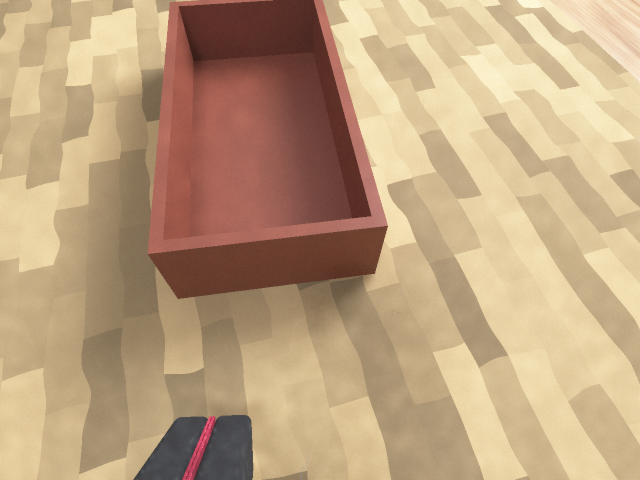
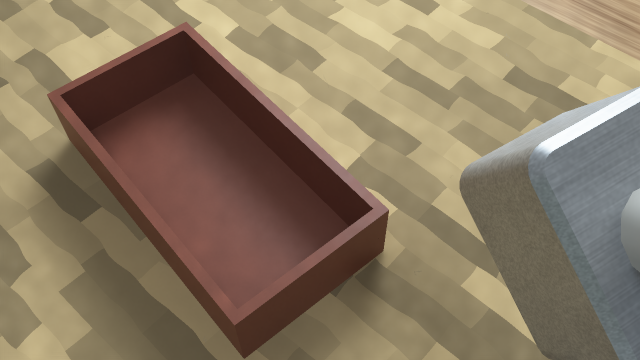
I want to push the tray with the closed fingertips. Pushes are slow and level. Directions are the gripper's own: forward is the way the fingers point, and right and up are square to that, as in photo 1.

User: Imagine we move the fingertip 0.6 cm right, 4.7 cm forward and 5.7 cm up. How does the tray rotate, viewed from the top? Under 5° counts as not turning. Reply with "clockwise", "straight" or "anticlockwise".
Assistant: straight
